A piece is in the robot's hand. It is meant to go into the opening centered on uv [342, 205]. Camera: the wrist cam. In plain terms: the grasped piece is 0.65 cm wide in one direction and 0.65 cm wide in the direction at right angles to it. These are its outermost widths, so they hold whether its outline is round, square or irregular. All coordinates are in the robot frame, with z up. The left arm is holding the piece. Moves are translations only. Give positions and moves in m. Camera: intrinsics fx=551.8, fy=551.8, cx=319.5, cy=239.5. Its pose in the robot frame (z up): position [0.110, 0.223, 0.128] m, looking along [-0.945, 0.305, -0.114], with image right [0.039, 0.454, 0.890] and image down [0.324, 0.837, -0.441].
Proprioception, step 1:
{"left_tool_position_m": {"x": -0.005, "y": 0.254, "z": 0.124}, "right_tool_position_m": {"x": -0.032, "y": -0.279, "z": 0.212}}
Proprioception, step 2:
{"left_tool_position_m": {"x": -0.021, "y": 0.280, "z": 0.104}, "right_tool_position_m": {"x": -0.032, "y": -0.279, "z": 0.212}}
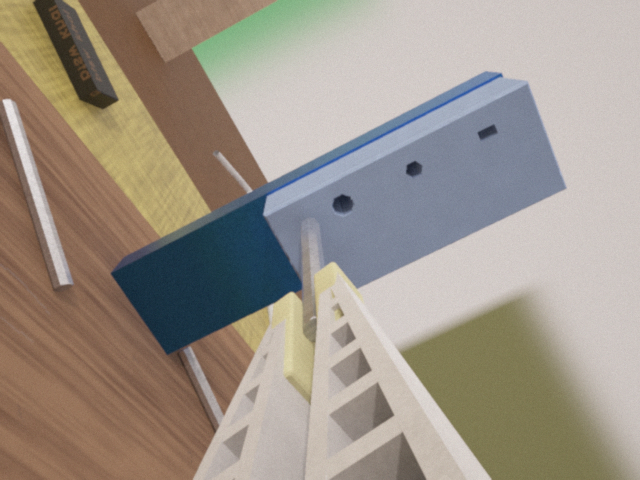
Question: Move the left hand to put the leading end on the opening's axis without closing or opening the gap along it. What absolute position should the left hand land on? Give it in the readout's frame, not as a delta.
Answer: {"x": -0.021, "y": 0.279, "z": 0.118}

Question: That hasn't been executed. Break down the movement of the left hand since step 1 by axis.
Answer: {"x": -0.016, "y": 0.026, "z": -0.020}
